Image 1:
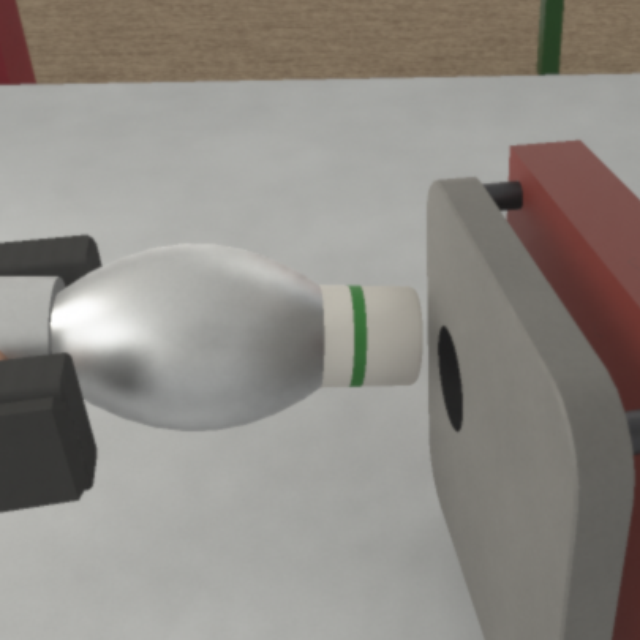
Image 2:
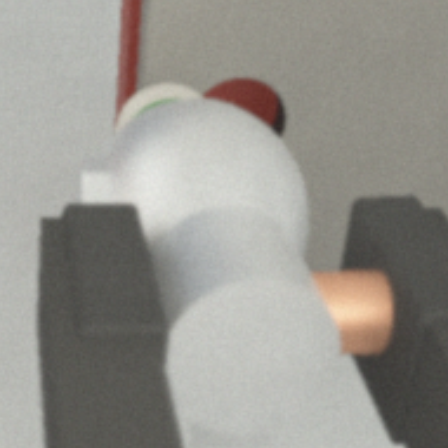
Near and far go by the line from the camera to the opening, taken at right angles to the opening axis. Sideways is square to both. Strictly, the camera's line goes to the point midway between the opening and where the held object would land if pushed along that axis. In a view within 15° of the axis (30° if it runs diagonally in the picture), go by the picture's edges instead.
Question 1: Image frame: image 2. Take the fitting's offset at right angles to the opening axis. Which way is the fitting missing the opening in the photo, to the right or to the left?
It's missing it to the left.

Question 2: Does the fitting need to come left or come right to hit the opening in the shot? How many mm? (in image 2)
Right, 12.9 mm

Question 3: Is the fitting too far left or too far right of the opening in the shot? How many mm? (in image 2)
Left, 12.9 mm

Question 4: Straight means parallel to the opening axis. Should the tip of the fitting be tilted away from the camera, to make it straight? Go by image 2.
No

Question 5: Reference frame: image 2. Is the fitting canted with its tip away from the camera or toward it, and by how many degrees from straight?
Tip away from the camera, 7°

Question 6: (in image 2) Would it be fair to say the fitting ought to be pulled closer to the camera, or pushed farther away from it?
pushed

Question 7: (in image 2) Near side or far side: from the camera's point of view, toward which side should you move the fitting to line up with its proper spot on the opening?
Far side
